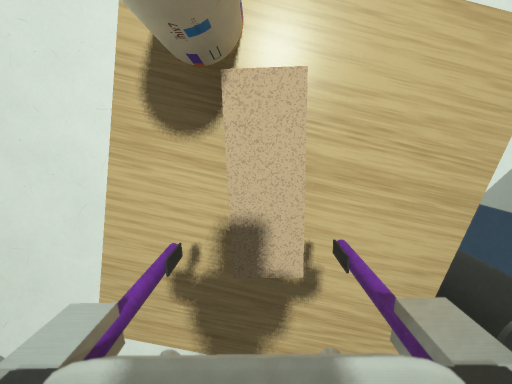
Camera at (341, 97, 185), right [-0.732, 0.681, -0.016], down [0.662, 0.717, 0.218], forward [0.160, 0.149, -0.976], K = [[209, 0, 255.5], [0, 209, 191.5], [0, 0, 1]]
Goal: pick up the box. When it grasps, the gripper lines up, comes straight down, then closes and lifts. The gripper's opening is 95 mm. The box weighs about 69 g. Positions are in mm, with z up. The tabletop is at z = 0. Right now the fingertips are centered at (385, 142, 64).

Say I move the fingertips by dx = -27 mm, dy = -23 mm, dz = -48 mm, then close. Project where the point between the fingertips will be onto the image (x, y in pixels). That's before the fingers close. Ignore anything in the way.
(263, 180)

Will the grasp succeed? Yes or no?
Yes
